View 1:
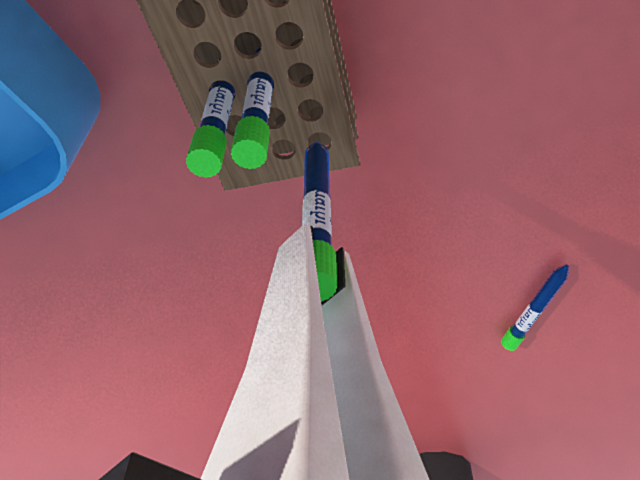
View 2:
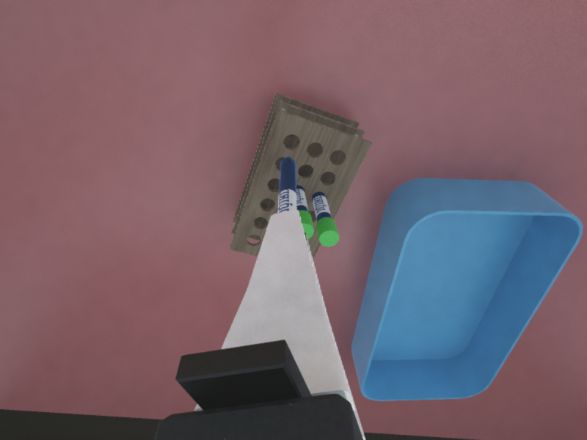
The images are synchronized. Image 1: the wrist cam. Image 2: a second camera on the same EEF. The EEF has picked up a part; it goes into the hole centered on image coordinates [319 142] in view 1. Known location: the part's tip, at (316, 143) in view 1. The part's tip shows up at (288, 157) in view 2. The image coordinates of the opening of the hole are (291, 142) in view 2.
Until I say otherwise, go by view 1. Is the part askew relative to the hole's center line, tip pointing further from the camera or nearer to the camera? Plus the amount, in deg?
6.2° further
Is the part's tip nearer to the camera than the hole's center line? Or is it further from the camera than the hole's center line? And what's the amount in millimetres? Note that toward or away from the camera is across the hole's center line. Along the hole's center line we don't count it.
6 mm nearer
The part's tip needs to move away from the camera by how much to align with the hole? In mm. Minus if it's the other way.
6
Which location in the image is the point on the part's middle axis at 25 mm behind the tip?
(316, 176)
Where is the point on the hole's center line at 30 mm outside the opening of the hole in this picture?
(319, 187)
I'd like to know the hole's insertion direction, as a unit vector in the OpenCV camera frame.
[0.01, -0.70, 0.71]
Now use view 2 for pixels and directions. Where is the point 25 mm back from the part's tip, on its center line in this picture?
(287, 179)
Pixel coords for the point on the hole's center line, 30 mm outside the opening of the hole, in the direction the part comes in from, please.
(295, 162)
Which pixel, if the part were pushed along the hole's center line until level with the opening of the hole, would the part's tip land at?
(287, 151)
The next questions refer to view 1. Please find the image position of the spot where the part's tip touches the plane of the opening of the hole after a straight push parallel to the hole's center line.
(317, 129)
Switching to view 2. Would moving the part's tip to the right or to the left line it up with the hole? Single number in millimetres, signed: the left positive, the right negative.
-4
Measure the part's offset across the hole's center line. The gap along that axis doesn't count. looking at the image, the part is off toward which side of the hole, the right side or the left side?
the left side
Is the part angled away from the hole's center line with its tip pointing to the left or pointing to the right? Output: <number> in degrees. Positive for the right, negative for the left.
4.6
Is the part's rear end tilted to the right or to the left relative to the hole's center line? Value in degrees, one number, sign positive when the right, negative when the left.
-4.6
